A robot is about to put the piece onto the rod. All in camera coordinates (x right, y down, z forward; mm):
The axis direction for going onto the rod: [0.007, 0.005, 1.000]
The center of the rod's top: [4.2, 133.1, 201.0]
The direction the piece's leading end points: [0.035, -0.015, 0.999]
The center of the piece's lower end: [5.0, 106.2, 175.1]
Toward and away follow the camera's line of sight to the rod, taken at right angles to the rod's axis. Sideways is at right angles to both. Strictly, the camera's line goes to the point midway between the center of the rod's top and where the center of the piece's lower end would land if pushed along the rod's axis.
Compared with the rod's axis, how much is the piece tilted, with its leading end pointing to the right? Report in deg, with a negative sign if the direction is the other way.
2
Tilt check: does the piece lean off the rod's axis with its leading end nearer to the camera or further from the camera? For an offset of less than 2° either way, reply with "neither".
neither
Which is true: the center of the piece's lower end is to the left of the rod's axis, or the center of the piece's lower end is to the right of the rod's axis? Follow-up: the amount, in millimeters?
Right, 1.8 mm
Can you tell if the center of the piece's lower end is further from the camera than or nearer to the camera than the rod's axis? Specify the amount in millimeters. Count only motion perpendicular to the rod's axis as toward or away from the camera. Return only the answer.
Nearer, 26.7 mm
